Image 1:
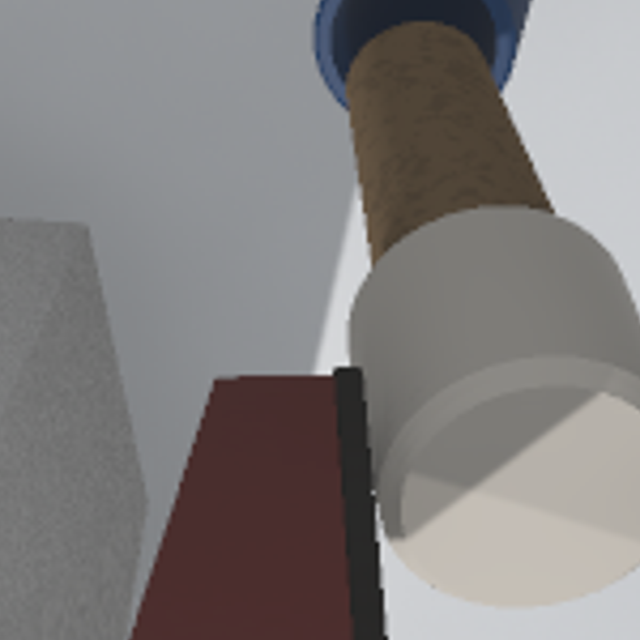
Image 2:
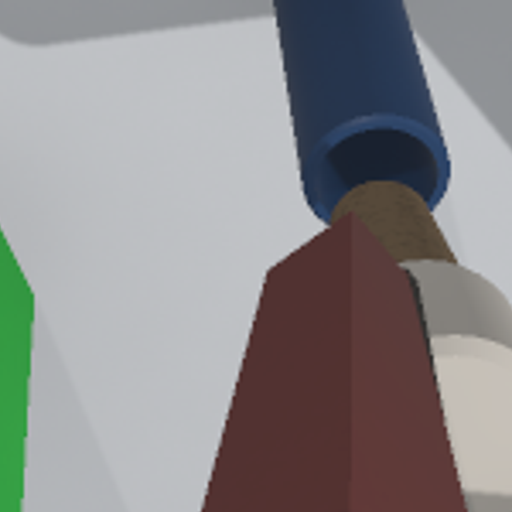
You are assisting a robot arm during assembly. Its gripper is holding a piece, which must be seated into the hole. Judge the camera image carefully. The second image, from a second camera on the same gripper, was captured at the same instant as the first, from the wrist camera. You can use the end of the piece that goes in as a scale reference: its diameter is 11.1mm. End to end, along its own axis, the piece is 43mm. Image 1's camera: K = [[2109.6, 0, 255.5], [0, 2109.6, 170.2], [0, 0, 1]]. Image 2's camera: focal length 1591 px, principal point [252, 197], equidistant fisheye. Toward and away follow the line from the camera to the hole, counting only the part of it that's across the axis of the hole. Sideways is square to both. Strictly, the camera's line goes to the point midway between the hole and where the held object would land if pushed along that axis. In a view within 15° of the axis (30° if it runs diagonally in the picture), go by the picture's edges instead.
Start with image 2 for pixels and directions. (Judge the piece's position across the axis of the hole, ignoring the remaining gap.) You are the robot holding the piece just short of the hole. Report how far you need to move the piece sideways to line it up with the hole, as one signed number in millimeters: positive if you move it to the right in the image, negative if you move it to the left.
+0.7 mm

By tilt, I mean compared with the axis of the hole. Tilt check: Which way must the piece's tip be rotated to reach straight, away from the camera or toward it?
The tip must be rotated 18° toward the camera.

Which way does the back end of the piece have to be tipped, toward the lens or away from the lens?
Away from the lens

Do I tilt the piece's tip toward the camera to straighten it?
Yes.

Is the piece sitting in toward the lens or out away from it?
in

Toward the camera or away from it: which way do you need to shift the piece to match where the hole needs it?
Away
